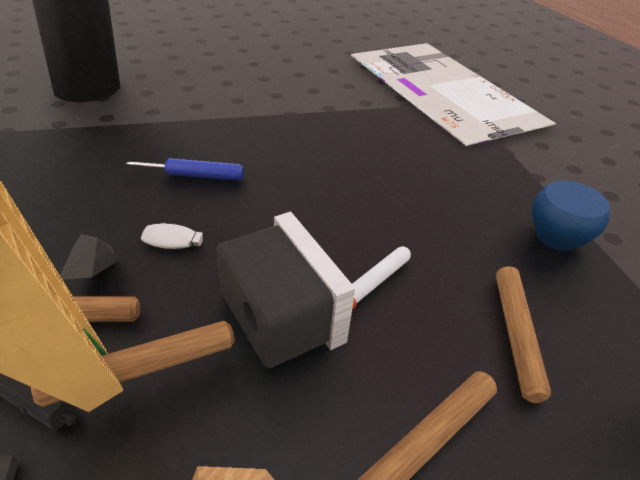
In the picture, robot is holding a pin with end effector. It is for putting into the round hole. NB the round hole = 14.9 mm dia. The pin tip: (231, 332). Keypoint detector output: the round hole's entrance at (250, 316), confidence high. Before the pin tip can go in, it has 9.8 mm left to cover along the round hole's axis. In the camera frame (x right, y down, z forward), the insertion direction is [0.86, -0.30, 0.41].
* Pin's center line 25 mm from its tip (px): (175, 349)
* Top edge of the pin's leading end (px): (228, 323)
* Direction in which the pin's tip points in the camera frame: [0.89, -0.21, 0.41]
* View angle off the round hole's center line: 76°
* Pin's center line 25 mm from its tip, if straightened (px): (177, 355)
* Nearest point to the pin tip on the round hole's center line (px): (230, 324)
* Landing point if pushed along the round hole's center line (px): (251, 324)
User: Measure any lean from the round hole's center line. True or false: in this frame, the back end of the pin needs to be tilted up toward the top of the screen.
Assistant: False
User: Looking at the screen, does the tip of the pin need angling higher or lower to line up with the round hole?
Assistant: Higher
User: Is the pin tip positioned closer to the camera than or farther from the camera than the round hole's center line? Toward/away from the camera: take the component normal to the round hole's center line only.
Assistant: Farther
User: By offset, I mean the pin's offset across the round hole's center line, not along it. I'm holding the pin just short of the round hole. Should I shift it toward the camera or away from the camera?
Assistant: I should shift it toward the camera.
